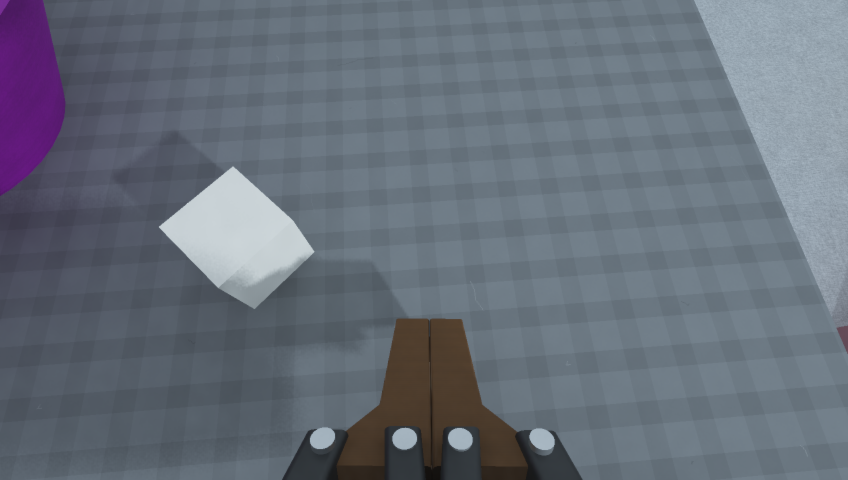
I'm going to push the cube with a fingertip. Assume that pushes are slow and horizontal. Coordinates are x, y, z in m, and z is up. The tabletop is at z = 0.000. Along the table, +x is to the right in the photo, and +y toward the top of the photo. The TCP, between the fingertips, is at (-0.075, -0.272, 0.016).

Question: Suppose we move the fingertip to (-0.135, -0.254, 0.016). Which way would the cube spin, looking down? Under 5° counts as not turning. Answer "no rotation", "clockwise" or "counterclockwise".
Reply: clockwise

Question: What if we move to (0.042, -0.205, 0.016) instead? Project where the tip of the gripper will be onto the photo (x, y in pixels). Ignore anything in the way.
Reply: (776, 136)

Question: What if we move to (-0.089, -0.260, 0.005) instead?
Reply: (384, 304)

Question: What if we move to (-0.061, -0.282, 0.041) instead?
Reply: (498, 370)
